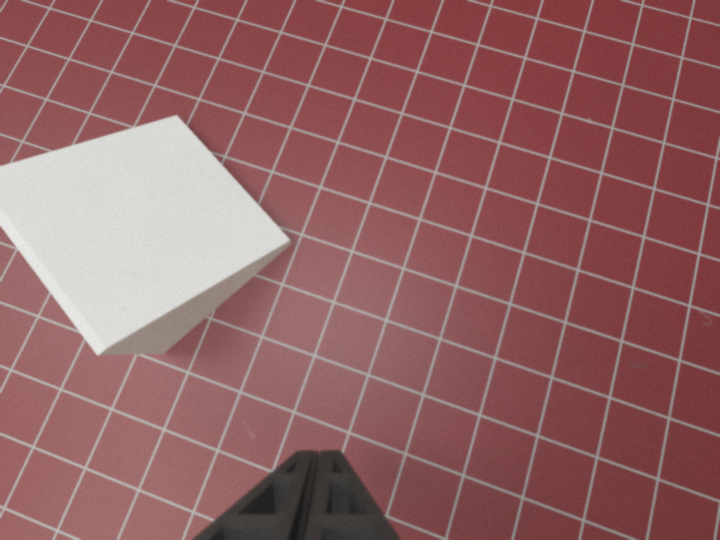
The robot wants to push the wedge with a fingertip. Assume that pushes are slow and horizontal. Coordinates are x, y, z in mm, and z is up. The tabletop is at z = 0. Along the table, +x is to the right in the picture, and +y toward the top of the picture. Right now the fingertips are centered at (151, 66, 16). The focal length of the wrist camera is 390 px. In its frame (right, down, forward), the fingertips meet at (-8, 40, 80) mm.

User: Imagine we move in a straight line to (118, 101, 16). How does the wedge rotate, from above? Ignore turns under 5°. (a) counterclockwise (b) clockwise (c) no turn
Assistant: c

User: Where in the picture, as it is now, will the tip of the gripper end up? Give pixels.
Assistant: (173, 297)
